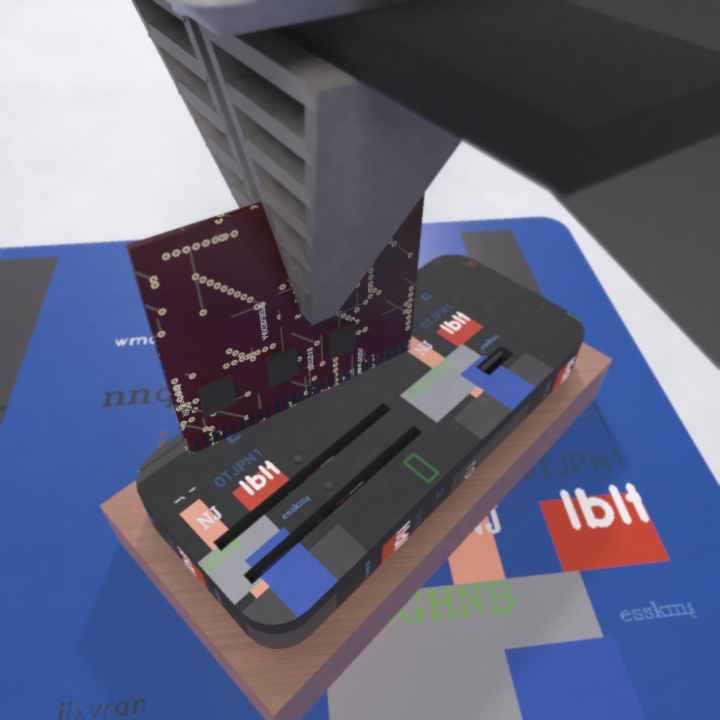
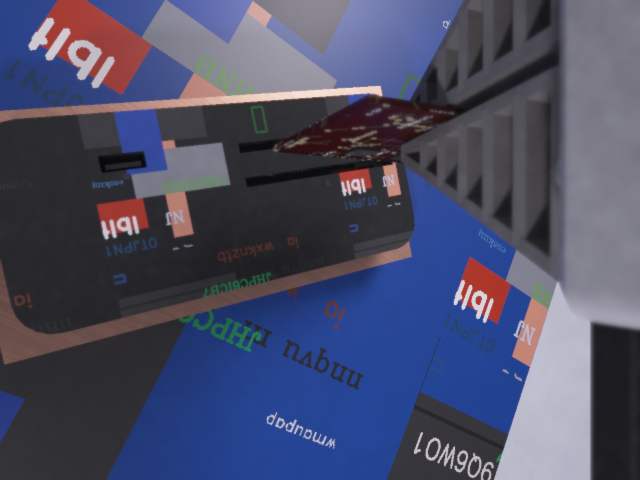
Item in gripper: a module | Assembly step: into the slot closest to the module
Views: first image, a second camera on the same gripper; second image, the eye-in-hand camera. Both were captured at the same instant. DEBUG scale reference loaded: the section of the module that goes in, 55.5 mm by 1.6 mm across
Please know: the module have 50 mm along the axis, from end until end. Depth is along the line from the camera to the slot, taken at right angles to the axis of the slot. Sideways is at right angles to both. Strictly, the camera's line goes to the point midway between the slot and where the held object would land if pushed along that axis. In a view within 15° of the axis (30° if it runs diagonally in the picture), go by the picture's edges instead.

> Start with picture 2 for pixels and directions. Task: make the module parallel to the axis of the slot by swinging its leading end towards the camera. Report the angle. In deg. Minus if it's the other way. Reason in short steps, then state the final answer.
Leading end at x=363, y=157
10 mm back along its center line: x=381, y=151
If it were straight, that would be at x=382, y=150
The difference has a component of 1.0 px closer to the camera
At about 3.04 px/mm, that's 1.0 / 3.04 = 0.3 mm
Its back end leans asin(0.3 / 10) = 2° that way, so its leading end points farther from the camera
Answer: 2

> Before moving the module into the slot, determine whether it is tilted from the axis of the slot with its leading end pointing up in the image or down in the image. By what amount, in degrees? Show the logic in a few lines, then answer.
Leading end at x=363, y=157
10 mm back along its center line: x=381, y=151
If it were straight, that would be at x=382, y=150
The difference has a component of 0.8 px down in the image
At about 3.71 px/mm, that's 0.8 / 3.71 = 0.2 mm
Its back end leans asin(0.2 / 10) = 1° that way, so its leading end points up in the image
Answer: up, 1°

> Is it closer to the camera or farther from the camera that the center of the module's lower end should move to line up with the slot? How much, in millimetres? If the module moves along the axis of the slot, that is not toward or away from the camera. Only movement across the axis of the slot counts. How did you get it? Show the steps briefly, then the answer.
Picture 2: leading end at x=363, y=157, slot at x=324, y=170
Picture 1: leading end at x=307, y=396, slot at x=309, y=469
Let g be the gap along the axis, d the offset away from picture 2's camera, and s the offset downward in picture 2
s ≈ 0.2 mm
In picture 2 it looks 11.8 mm out along the axis: 0.48 g + 0.88 d = 11.8
In picture 1 it looks 15.7 mm out along the axis: 0.55 g - 0.63 d + 0.56 s = 15.7
Solving: g = 26.9 mm, d = -1.3 mm
Answer: farther, 1.3 mm

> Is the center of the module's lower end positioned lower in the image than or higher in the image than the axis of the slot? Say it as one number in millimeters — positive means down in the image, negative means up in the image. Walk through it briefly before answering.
Leading end at x=363, y=157, slot at x=324, y=170
Gap along the axis ≈ 27.1 mm
Pushed straight in, it lands at x=321, y=172
Its miss has a component of 0.6 px down in the image
Scale that way ≈ 2.96 px/mm
Offset = 0.6 / 2.96 = 0.2 mm
Answer: 0.2

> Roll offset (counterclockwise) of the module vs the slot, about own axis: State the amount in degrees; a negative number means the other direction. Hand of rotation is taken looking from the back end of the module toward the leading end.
-12

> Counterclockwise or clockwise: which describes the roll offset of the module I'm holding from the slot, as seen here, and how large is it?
Clockwise, 12°.

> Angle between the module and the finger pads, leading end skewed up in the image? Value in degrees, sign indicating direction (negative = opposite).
0
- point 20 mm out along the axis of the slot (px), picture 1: x=305, y=420
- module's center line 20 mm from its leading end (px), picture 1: x=302, y=328
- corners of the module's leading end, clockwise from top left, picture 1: x=189, y=449, x=403, y=347, x=407, y=351, x=193, y=454
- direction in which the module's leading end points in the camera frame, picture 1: [-0.01, 0.72, 0.69]
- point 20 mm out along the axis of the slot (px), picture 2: x=354, y=159
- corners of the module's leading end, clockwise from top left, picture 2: x=275, y=146, x=437, y=161, x=437, y=166, x=275, y=152
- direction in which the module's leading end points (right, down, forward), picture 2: [-0.42, 0.00, 0.91]
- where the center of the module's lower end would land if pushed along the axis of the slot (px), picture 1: x=312, y=465

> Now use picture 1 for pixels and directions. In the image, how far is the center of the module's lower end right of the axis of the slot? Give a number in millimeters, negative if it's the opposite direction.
0.7

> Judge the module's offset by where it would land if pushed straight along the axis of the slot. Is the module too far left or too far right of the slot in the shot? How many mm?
Right, 0.7 mm
